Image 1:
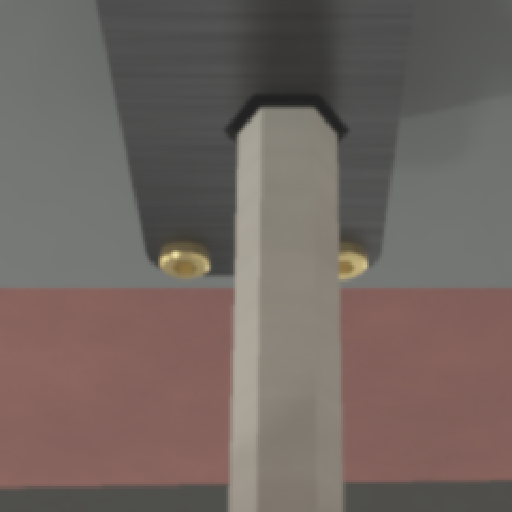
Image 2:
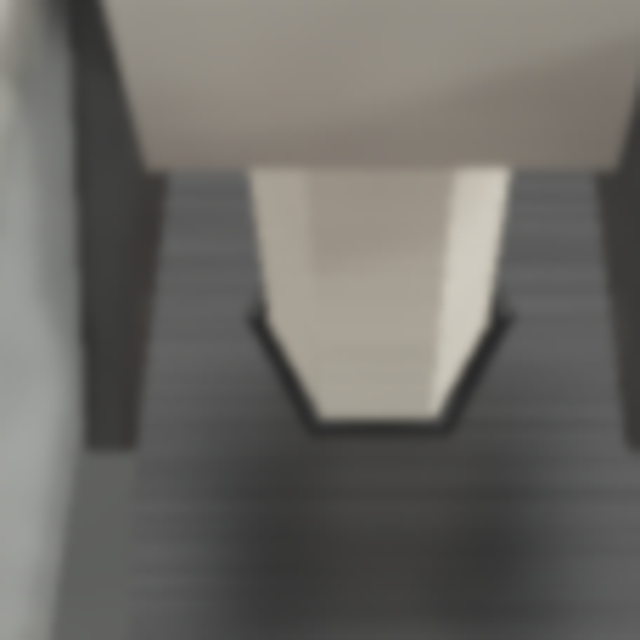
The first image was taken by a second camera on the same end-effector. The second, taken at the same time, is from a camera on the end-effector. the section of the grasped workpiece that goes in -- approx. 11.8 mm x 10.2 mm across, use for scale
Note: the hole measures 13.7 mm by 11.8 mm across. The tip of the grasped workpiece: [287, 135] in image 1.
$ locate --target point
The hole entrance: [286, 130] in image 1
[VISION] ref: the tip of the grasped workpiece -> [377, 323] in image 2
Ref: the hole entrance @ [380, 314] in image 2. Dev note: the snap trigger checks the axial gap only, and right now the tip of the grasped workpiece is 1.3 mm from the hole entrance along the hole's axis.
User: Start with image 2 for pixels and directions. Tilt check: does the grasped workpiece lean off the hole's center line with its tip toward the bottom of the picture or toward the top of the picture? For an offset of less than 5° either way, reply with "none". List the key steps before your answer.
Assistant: Tip at [377, 323]
50 mm back along its center line: [380, 63]
If it were straight, that would be at [376, 63]
The difference has a component of 0.0 px toward the top of the picture
At about 23.89 px/mm, that's 0.0 / 23.89 = 0.0 mm
Its tail end leans asin(0.0 / 50) = 0° that way
Answer: none

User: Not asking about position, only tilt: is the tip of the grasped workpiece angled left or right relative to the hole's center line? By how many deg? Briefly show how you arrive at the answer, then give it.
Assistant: Tip at [377, 323]
50 mm back along its center line: [380, 63]
If it were straight, that would be at [376, 63]
The difference has a component of 3.5 px right
At about 24.58 px/mm, that's 3.5 / 24.58 = 0.1 mm
Its tail end leans asin(0.1 / 50) = 0° that way
Answer: 0°

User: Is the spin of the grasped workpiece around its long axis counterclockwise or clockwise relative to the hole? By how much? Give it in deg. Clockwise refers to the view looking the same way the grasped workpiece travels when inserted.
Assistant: 0°

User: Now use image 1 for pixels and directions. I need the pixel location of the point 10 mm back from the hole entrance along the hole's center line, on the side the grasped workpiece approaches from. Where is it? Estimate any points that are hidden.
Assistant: [286, 200]

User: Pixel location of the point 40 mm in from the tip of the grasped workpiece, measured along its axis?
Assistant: [286, 444]

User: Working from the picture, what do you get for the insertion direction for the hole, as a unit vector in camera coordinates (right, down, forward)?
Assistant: [0.00, -0.92, 0.40]

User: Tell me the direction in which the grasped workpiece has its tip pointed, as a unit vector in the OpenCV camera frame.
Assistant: [0.00, -0.92, 0.40]

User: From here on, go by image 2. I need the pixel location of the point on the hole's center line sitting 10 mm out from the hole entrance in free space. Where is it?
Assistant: [380, 274]

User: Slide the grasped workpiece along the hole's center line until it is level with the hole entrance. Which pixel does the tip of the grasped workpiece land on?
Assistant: [378, 328]

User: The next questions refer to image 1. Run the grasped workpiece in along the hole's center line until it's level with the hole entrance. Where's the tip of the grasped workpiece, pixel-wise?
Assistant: [287, 126]

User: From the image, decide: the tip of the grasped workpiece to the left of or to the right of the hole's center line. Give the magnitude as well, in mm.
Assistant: Right, 0.1 mm
